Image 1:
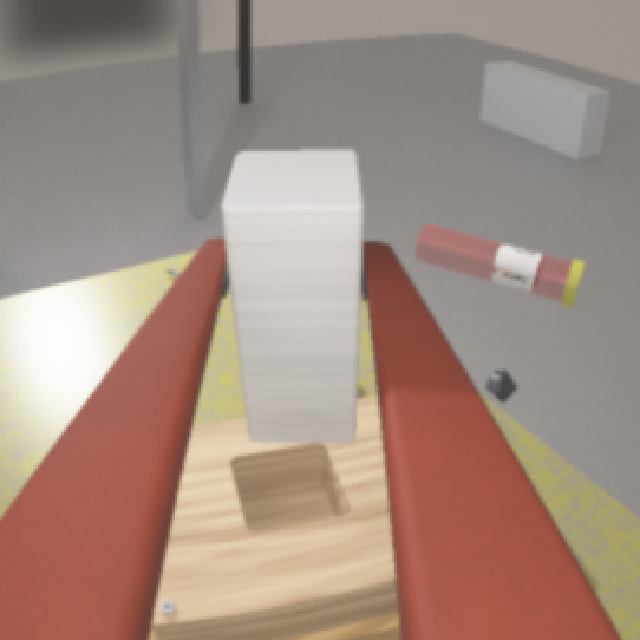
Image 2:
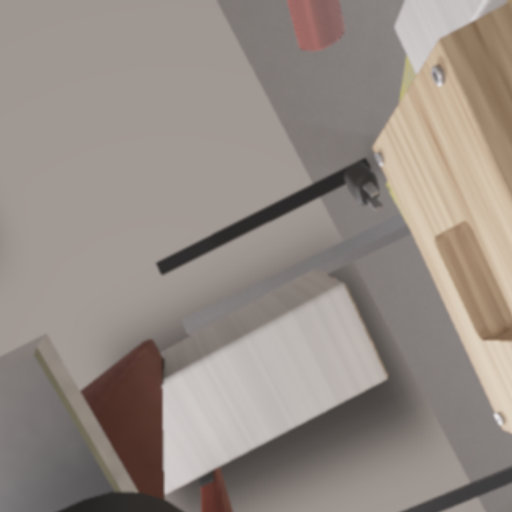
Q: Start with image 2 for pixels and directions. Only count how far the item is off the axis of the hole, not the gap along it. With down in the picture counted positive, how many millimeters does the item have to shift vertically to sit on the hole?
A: 5.6 mm
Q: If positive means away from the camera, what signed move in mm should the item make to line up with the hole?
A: -2.3 mm
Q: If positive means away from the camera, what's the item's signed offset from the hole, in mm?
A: +2.3 mm
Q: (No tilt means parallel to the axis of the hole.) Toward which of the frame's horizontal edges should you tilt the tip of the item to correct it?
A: Toward the bottom edge
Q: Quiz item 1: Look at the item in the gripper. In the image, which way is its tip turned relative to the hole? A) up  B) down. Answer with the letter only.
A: A
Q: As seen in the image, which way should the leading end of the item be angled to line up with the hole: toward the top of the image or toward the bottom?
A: bottom
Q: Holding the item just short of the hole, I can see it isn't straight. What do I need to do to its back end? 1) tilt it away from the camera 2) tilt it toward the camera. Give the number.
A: 1
